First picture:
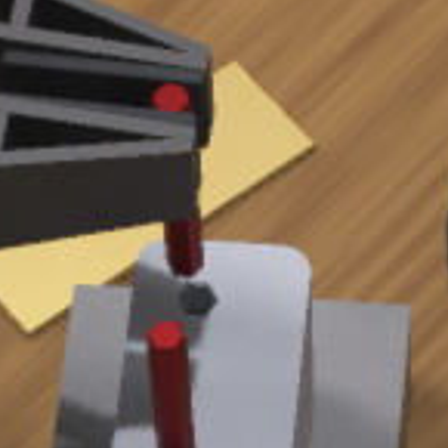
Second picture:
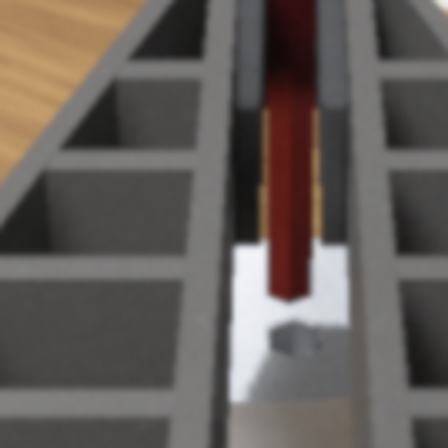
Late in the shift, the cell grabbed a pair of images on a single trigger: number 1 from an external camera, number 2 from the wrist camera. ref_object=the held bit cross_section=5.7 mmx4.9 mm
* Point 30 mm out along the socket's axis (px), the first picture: (188, 179)
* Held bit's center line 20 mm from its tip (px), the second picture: (290, 136)
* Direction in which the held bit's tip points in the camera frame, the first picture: [0.02, 0.41, 0.91]
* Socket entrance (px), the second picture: (294, 335)
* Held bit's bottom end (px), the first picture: (185, 264)
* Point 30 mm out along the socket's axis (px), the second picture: (295, 109)
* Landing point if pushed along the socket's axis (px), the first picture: (187, 294)
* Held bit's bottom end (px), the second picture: (289, 289)
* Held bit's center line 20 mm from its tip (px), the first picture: (178, 184)
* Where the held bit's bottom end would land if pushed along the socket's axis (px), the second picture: (289, 345)
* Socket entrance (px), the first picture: (196, 298)
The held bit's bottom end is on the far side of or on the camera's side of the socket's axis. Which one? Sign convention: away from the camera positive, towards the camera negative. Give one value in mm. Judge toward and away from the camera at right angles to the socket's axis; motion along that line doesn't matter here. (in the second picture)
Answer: -1
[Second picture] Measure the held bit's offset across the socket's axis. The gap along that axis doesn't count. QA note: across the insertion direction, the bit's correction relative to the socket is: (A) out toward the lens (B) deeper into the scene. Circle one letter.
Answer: B
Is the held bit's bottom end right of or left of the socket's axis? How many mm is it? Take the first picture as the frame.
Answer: 1 mm left
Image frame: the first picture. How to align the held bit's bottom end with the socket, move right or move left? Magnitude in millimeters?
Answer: 1 mm right
